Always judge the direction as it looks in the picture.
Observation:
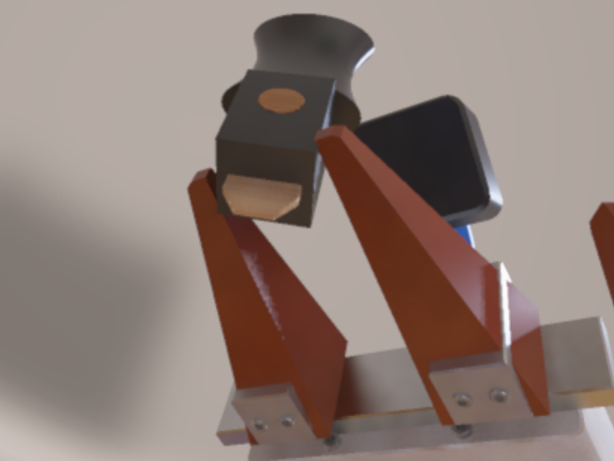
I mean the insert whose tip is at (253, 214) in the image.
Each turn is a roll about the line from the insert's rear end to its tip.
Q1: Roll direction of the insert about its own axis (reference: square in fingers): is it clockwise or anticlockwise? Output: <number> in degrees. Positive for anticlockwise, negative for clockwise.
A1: -30
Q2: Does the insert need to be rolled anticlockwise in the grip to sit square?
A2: yes
